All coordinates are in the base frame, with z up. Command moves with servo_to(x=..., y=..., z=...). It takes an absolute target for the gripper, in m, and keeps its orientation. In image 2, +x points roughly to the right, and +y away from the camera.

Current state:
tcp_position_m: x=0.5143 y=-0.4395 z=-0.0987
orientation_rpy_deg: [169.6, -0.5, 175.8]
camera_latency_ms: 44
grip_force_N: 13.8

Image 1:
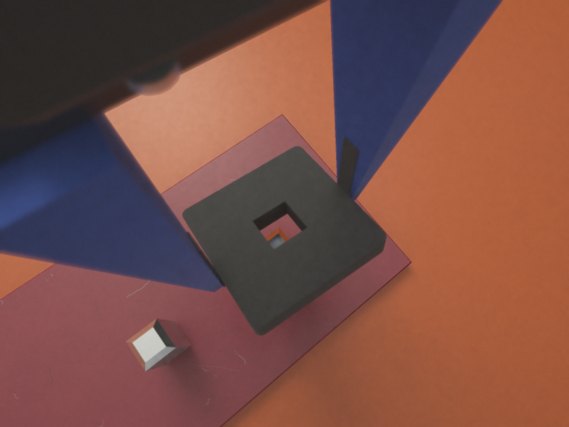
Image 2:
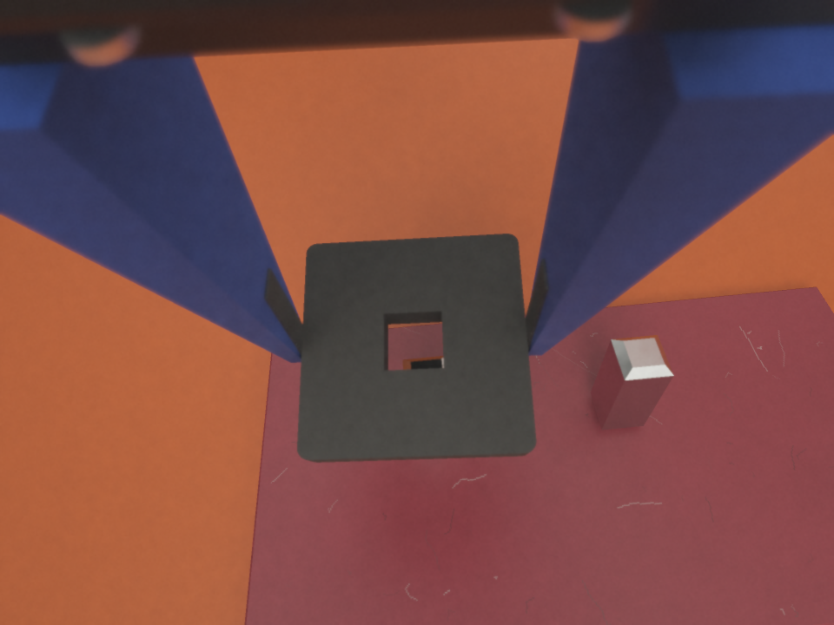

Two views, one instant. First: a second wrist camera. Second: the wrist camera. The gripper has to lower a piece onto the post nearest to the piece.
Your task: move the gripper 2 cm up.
servo_to(x=0.5143, y=-0.4395, z=-0.0787)
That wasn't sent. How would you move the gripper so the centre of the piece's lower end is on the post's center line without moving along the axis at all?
servo_to(x=0.5163, y=-0.4393, z=-0.0987)
